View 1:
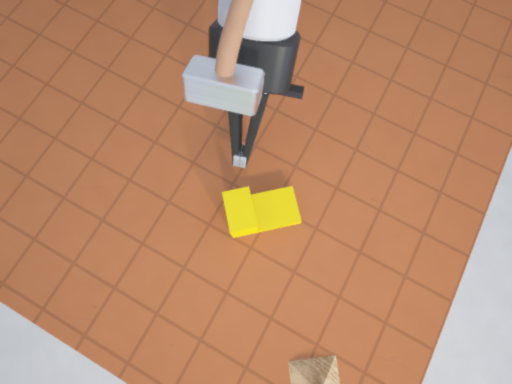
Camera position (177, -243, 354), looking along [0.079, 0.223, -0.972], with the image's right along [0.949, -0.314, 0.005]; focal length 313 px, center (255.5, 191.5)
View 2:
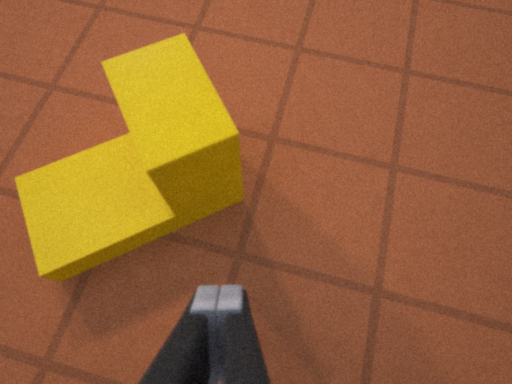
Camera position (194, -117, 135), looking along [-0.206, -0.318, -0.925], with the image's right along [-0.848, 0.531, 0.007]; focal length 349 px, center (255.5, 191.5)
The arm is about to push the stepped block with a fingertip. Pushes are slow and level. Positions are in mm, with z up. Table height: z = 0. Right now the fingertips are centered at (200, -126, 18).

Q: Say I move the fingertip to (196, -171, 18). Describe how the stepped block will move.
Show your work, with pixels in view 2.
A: The push goes from (221, 319) to (169, 198).
In view 2, it goes mostly up.
The center of mass is at (154, 162).
The push's line passes through the center of mass.
Pushing up, through the center of mass, slides it with almost no turn.
Answer: It slides along with almost no turn.
